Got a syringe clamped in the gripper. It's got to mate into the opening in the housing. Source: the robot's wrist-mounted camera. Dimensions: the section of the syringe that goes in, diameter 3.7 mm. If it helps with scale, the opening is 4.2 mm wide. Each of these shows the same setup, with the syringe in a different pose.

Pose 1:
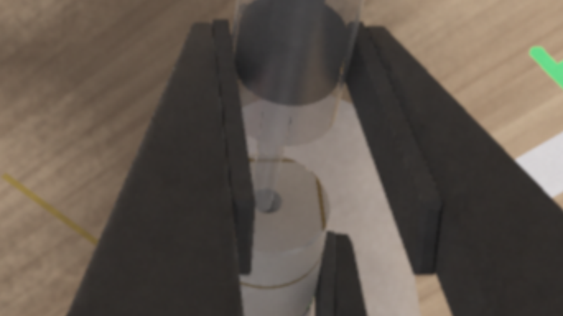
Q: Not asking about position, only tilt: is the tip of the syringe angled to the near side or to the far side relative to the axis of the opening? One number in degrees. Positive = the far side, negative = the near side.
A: -1

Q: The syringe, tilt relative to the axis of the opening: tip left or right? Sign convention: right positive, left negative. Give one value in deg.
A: -2

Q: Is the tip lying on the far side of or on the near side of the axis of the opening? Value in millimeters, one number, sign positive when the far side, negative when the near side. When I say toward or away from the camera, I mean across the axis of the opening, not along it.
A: -2.6
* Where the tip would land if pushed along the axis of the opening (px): [258, 215]

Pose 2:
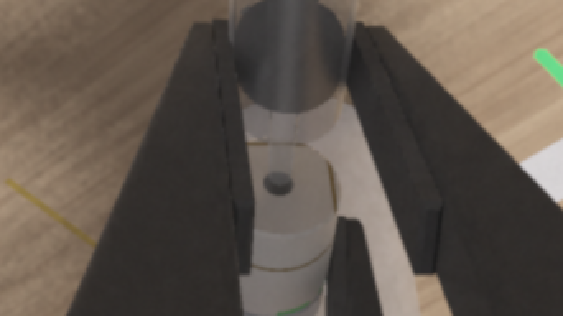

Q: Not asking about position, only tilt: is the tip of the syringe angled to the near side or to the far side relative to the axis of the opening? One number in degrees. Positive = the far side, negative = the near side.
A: 11

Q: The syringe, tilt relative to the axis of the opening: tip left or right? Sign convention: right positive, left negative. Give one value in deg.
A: 2

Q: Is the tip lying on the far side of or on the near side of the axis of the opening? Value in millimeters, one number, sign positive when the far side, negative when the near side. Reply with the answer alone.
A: 1.0
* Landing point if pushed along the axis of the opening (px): [279, 177]

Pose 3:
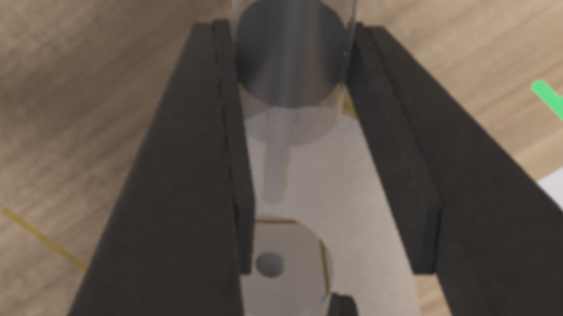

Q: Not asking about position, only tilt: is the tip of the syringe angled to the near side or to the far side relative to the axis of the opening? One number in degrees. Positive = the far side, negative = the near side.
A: 4

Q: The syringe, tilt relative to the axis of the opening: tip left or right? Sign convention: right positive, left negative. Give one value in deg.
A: 1

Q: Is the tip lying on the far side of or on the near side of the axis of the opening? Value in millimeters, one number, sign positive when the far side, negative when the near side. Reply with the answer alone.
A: 4.7
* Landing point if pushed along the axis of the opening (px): [268, 234]

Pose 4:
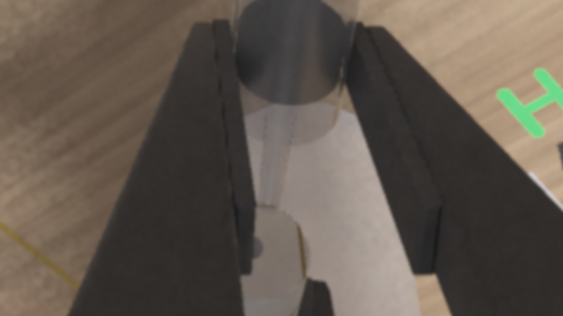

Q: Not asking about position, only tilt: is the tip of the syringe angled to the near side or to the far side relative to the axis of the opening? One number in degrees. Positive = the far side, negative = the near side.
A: 1

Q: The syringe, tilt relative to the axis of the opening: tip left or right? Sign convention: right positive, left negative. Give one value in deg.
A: 3

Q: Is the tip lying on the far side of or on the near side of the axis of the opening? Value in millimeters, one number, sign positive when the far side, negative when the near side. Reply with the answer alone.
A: 0.4
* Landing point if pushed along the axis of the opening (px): [260, 247]
